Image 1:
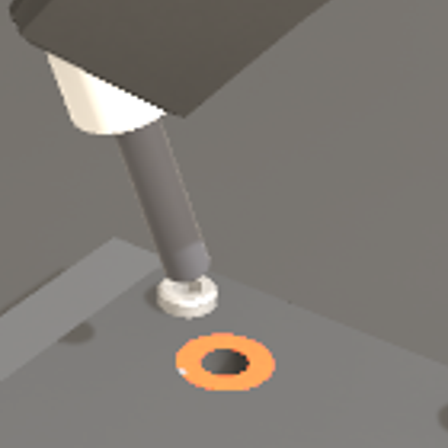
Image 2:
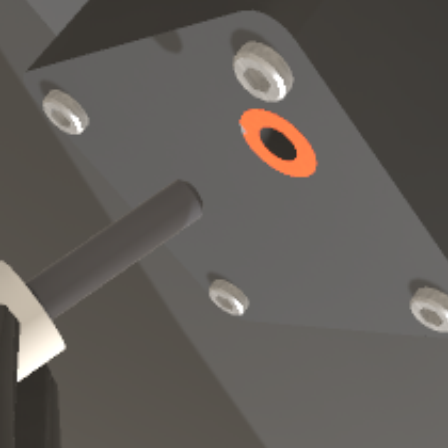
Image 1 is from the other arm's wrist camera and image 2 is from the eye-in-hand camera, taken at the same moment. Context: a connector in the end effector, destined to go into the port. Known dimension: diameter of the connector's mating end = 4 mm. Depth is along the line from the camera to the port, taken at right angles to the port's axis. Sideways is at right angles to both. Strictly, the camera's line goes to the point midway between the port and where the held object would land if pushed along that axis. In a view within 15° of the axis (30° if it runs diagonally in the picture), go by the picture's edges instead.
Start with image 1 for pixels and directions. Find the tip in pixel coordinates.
[189, 272]
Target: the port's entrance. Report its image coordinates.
[224, 362]
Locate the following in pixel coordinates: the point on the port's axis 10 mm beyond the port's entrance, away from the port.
[229, 265]
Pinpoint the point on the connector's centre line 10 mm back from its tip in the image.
[155, 178]
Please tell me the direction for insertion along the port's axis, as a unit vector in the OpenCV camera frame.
[-0.03, 0.81, 0.58]
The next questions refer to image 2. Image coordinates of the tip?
[194, 194]
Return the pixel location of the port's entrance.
[278, 143]
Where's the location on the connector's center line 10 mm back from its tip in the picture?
[106, 254]
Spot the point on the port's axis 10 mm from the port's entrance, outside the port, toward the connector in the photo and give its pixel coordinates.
[219, 220]
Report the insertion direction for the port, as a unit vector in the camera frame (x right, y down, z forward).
[0.54, -0.79, 0.29]
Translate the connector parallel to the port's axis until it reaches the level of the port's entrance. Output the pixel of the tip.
[248, 123]
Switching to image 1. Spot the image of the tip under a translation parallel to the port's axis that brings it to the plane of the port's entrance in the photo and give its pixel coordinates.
[186, 362]
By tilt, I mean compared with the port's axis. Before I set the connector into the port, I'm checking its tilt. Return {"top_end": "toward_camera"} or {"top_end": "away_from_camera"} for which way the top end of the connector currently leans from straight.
{"top_end": "toward_camera"}
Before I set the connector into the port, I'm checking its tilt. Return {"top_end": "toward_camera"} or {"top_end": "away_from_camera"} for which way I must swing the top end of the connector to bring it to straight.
{"top_end": "away_from_camera"}
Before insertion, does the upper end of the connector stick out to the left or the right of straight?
left
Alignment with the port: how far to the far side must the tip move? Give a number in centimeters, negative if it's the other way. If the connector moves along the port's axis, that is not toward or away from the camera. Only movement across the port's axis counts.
0.02
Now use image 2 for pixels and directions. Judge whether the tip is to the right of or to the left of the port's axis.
left
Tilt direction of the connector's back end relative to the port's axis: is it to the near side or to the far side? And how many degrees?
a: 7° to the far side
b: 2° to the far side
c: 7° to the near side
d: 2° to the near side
a
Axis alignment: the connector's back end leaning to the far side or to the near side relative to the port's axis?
far side
